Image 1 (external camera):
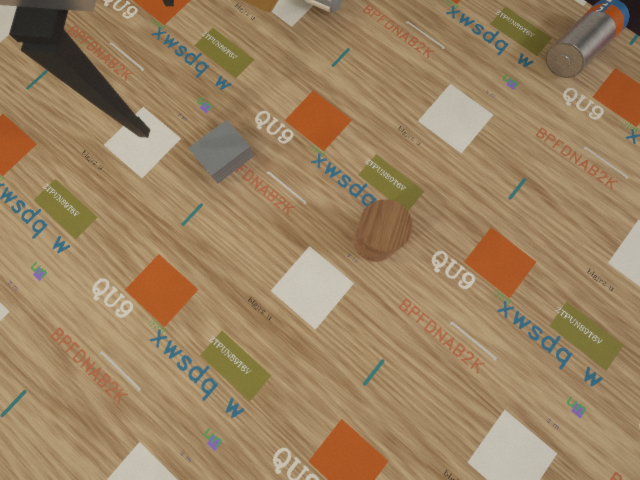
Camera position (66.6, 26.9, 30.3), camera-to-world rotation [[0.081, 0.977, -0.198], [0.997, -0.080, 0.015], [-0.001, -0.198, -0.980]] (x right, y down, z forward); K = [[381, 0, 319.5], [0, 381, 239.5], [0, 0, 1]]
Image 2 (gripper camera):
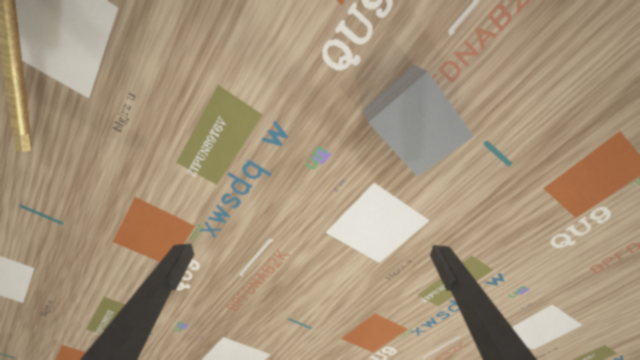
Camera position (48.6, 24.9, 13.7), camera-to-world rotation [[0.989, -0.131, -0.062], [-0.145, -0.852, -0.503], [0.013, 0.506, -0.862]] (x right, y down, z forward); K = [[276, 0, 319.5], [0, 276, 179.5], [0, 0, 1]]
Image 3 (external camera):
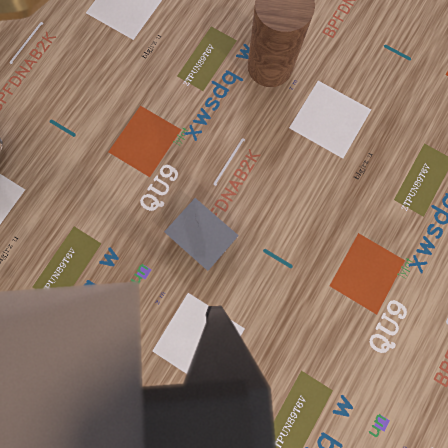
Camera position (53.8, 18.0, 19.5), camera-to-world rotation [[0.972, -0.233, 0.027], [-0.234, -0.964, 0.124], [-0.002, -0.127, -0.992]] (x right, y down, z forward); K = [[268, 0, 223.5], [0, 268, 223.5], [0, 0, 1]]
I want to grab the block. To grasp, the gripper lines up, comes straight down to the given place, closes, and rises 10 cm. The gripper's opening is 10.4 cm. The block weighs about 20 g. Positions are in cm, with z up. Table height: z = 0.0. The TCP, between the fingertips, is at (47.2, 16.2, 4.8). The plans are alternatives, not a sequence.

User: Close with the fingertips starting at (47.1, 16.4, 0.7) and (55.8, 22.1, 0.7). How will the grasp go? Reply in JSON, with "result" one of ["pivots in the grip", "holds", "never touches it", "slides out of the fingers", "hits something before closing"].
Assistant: {"result": "holds"}

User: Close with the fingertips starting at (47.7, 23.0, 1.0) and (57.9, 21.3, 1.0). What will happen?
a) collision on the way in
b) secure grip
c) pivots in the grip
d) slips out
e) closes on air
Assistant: d

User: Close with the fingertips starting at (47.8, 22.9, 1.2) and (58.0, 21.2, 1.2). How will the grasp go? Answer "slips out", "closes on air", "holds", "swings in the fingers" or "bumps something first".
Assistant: slips out

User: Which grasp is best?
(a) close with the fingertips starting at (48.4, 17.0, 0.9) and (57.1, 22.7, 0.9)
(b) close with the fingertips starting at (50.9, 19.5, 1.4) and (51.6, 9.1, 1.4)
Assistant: (a)

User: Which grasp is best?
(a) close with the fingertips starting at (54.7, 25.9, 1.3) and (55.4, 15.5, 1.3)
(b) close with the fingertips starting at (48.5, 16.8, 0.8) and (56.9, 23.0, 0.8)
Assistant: (b)

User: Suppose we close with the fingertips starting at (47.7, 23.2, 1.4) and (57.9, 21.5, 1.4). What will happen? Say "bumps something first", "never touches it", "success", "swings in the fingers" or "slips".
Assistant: slips
